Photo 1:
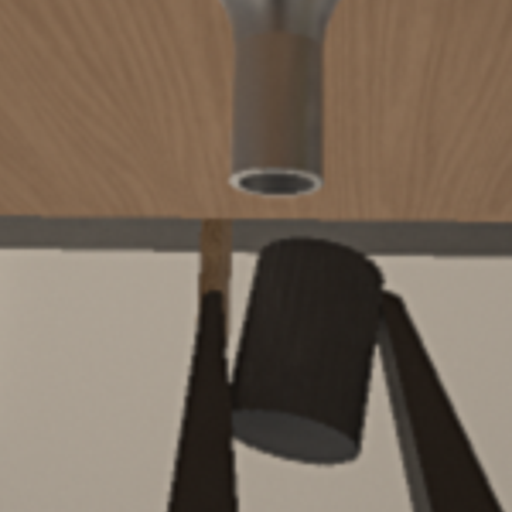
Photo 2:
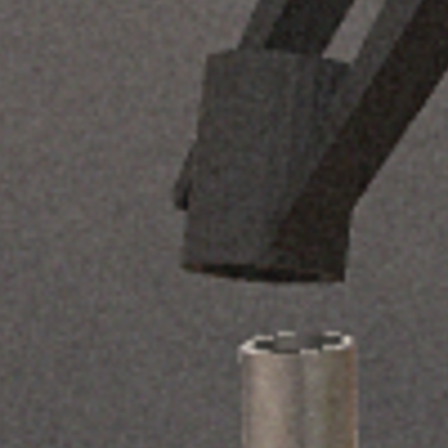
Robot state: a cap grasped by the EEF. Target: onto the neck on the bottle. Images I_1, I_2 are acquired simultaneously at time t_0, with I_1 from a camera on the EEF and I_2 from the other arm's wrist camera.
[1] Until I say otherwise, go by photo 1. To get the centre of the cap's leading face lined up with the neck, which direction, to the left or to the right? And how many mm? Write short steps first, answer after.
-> Leading end at (320, 270), neck at (276, 184)
Gap along the axis ≈ 9.1 mm
Pushed straight on, it lands at (320, 201)
Its miss has a component of 43.6 px to the right
Scale that way ≈ 7.88 px/mm
Offset = 43.6 / 7.88 = 5.5 mm
Answer: 5.5 mm left
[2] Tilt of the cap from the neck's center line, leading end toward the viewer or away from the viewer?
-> away
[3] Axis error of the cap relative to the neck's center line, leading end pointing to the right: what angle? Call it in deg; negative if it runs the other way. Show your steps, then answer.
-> Leading end at (320, 270)
20 mm back along its center line: (292, 420)
If it were straight, that would be at (320, 433)
The difference has a component of 28.0 px to the left
At about 8.49 px/mm, that's 28.0 / 8.49 = 3.3 mm
Its tail end leans asin(3.3 / 20) = 9° that way, so its leading end points to the right
Answer: 9
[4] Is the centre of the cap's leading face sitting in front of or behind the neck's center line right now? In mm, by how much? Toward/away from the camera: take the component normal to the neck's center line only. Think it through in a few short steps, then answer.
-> Photo 1: leading end at (320, 270), neck at (276, 184)
Photo 2: leading end at (263, 273), neck at (298, 342)
Let g be the gap along the axis, d the offset away from photo 1's camera, and s the offset to the right in photo 1
s ≈ 5.5 mm
In photo 1 it looks 10.9 mm out along the axis: 0.96 g + 0.29 d - 0.01 s = 10.9
In photo 2 it looks -3.3 mm across the axis (right is positive): -0.84 d + 0.54 s = -3.3
Solving: g = 9.2 mm, d = 7.5 mm
Answer: 7.5 mm behind
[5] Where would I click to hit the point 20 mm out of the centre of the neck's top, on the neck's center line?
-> (274, 346)
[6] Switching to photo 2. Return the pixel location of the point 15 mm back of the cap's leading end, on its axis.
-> (279, 133)
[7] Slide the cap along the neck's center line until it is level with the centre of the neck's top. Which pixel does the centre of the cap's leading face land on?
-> (265, 359)
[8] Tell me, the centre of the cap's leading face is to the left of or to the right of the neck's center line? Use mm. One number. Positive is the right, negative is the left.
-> -3.3
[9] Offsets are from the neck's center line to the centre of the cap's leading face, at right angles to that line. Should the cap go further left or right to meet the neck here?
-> right
